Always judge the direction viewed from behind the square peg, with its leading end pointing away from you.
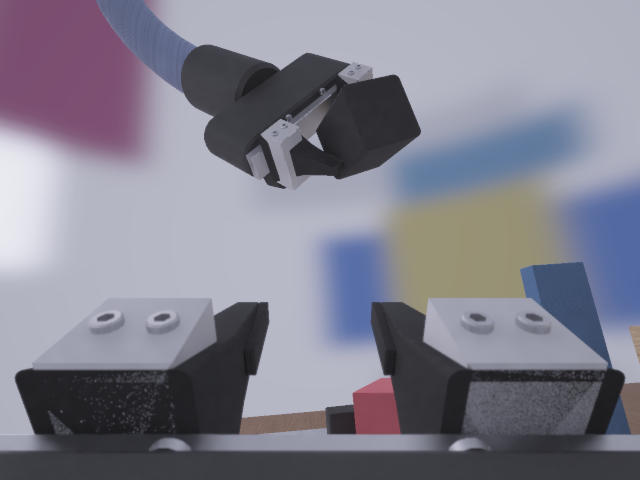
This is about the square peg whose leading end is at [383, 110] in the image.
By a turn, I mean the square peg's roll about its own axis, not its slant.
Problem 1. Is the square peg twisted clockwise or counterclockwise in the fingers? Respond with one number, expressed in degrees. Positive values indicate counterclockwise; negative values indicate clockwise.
+24

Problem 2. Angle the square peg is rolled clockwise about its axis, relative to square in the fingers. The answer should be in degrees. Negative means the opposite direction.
-24
